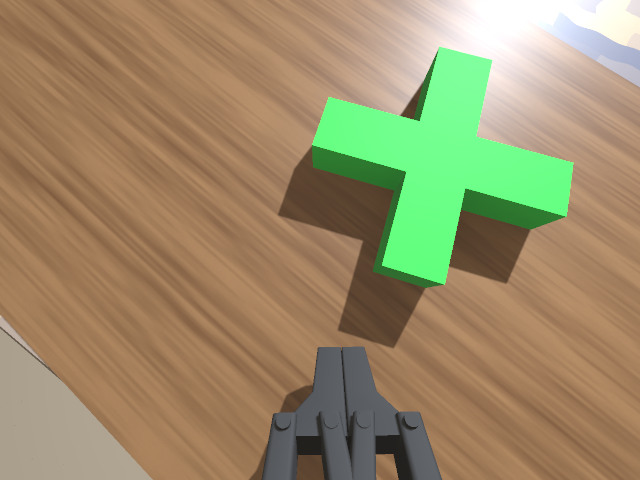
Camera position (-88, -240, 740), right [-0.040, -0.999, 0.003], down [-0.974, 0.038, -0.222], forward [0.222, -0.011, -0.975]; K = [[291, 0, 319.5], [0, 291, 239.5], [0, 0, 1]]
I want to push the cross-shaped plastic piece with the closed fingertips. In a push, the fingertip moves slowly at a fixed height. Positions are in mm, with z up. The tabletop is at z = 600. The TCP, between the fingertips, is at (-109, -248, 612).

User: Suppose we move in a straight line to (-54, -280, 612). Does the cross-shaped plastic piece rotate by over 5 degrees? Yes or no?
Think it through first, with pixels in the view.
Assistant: The push goes from (340, 357) to (404, 227).
In the view, it goes mostly up.
The center of mass is at (432, 165).
The push's line passes through the center of mass.
Pushing up, through the center of mass, slides it with almost no turn.
Answer: No

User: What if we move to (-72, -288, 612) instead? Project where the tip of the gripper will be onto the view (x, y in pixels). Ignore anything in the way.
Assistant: (425, 264)
